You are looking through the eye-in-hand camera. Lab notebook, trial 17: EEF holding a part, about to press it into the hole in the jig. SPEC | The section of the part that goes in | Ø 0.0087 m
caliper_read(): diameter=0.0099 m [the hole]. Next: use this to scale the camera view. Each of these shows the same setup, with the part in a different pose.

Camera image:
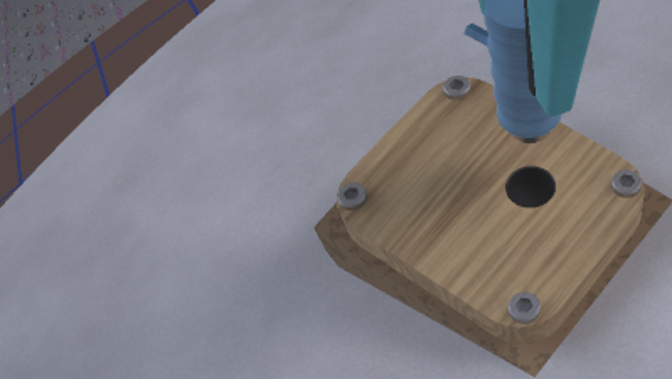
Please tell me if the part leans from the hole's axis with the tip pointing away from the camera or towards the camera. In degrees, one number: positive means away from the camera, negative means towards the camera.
+4
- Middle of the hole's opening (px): (530,186)
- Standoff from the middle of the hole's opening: 15.3 mm

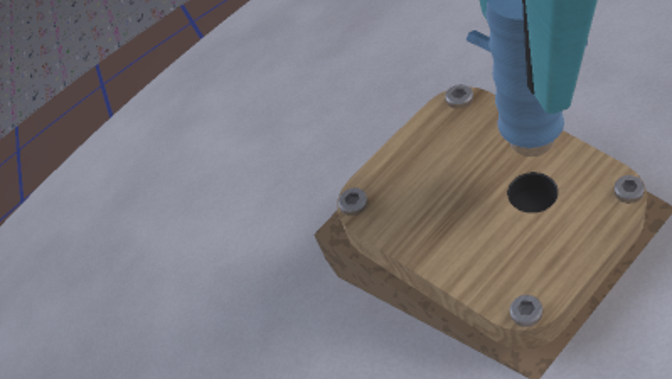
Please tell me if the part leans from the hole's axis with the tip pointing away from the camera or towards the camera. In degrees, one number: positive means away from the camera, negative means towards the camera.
0
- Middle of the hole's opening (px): (532,192)
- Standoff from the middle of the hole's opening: 15.1 mm
